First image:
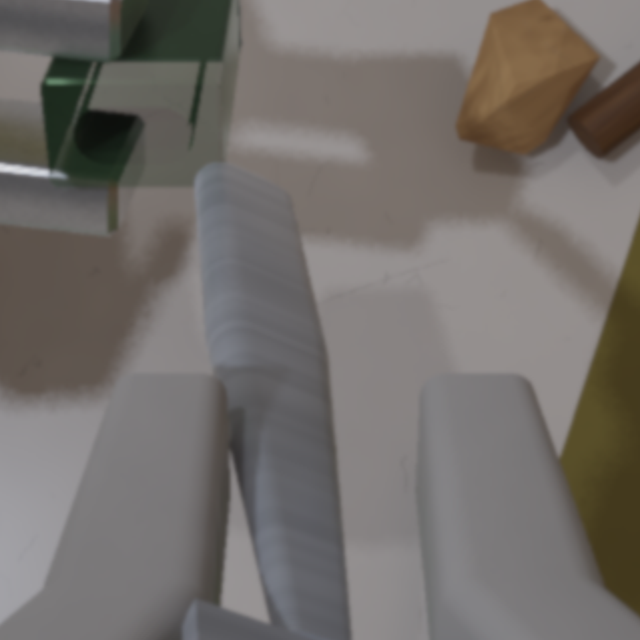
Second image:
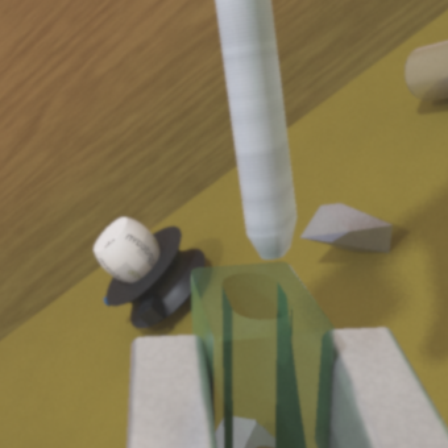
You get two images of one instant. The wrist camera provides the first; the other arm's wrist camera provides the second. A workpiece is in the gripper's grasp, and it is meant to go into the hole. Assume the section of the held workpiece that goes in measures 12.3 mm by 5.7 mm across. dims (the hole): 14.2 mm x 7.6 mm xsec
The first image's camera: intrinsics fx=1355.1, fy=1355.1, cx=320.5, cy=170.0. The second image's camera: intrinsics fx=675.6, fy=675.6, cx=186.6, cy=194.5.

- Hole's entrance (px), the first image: (133, 136)
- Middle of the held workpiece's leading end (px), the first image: (241, 182)
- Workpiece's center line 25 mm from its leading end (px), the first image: (256, 277)
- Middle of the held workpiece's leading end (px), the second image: (275, 251)
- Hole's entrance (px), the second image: (255, 294)
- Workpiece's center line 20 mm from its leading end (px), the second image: (258, 117)
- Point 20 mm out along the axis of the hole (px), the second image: (256, 142)
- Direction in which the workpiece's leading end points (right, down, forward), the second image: [0.15, 0.97, 0.19]
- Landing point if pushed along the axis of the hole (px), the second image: (275, 254)
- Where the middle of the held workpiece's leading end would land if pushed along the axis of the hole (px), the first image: (242, 180)

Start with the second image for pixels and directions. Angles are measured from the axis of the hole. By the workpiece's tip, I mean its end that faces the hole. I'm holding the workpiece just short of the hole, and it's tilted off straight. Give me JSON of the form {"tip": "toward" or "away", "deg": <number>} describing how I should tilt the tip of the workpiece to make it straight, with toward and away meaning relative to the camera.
{"tip": "away", "deg": 4.9}

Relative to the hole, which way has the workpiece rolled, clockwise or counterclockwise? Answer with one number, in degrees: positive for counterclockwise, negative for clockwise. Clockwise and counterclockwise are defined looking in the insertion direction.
-28.6

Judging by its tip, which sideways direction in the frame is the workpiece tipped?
Right

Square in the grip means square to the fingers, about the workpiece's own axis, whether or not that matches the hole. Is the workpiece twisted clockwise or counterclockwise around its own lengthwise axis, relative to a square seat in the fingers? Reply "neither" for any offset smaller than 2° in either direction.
Clockwise

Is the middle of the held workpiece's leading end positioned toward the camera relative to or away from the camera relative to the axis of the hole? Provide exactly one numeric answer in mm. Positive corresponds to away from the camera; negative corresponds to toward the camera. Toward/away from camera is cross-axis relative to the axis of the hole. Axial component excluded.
+13.8

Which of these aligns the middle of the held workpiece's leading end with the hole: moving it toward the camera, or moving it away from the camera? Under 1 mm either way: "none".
Toward
